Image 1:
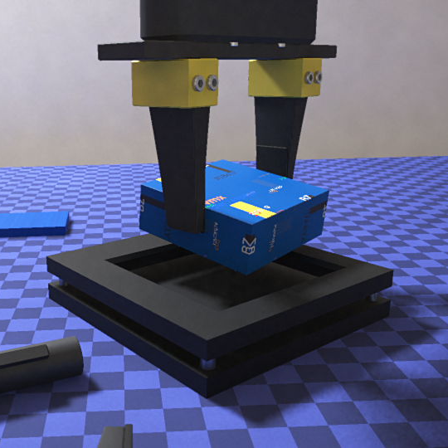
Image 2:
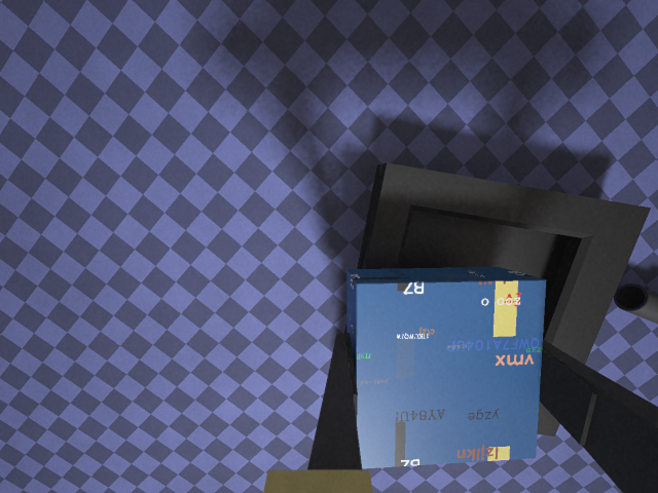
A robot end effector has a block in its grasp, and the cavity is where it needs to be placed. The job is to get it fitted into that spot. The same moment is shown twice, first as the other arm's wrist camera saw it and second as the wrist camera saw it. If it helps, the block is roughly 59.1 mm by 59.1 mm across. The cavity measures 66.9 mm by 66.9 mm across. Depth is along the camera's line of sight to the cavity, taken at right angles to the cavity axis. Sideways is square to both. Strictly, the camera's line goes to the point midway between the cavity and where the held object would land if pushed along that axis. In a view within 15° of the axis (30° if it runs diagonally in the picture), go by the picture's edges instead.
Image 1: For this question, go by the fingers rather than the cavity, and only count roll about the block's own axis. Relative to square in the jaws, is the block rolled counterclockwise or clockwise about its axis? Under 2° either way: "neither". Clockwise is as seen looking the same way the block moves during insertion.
neither

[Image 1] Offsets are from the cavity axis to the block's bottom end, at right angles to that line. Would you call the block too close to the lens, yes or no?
No

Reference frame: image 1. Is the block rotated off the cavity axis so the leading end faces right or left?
left

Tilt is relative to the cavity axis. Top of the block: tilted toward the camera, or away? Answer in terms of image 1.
Toward

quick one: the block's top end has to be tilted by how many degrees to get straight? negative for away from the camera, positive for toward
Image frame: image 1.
-8°

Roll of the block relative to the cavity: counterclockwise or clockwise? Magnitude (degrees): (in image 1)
counterclockwise, 9°

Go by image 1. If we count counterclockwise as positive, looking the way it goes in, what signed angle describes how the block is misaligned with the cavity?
9°

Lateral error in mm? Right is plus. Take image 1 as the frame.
3.7 mm

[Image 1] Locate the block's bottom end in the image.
[230, 232]

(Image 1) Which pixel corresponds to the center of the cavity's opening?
[221, 263]

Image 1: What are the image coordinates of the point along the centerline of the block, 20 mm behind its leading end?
[235, 190]

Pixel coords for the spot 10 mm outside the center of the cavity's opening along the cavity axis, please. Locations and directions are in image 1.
[221, 240]

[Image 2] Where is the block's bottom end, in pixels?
[422, 343]

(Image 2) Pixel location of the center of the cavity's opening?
[476, 306]

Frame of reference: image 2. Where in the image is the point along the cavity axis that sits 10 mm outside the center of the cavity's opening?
[491, 318]

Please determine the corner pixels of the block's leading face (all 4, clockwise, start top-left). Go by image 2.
[347, 269], [499, 266], [492, 411], [346, 418]

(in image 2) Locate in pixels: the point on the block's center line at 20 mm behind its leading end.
[447, 372]

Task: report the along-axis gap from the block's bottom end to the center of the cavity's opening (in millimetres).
6.4 mm

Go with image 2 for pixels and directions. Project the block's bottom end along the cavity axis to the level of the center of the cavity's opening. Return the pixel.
[417, 333]

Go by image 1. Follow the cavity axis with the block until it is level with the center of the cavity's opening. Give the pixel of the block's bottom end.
[230, 245]
